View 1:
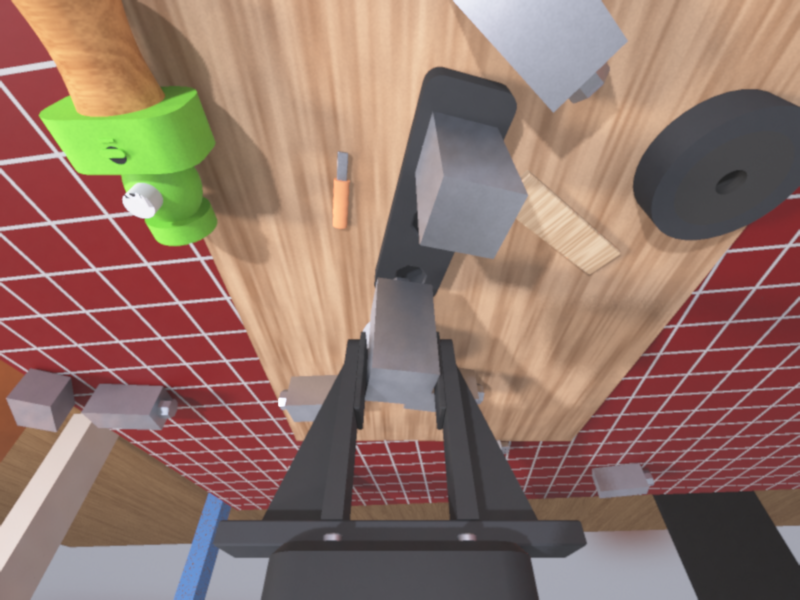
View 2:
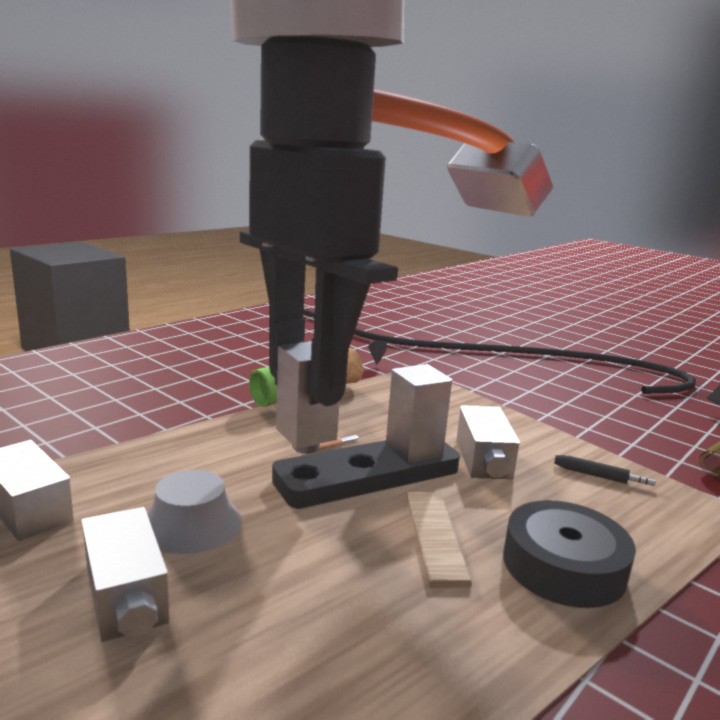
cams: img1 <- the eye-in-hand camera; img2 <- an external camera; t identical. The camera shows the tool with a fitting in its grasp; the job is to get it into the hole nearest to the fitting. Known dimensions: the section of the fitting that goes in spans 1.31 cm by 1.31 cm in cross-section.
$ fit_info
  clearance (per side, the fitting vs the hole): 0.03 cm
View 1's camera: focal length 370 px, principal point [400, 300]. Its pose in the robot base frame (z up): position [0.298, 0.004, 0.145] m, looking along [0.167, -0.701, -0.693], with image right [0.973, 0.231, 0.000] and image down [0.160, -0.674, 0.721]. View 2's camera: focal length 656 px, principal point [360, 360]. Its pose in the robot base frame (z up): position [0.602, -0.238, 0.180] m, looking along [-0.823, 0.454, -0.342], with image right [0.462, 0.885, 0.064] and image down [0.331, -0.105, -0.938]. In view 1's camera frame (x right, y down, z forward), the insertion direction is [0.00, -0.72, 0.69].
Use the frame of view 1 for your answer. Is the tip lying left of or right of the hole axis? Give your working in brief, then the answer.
Tip at [400, 287], hole at [410, 277]
Gap along the axis ≈ 10.7 mm
Pushed straight in, it lands at [400, 272]
Its miss has a component of 10.0 px left
Scale that way ≈ 2.03 px/mm
Offset = 10.0 / 2.03 = 4.9 mm
So: Left
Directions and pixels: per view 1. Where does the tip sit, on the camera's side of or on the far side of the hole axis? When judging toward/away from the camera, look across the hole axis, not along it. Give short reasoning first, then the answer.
View 1: tip at [400, 287], hole at [410, 277]
View 2: tip at [305, 447], hole at [305, 472]
Let g be the gap along the axis, d the offset away from view 1's camera, and s the offset to the right in view 1
s ≈ -4.9 mm
In view 1 it looks 4.5 mm out along the axis: 0.68 g + 0.73 d + 0.01 s = 4.5
In view 2 it looks 12.4 mm out along the axis: 0.87 g - 0.31 d - 0.39 s = 12.4
Solving: g = 10.7 mm, d = -3.8 mm
So: Camera's side
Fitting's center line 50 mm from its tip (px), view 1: [400, 380]
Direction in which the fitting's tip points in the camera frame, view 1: [0.00, -0.72, 0.69]
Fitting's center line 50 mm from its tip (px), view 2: [309, 356]
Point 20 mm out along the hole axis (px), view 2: [306, 437]
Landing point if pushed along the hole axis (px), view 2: [305, 466]
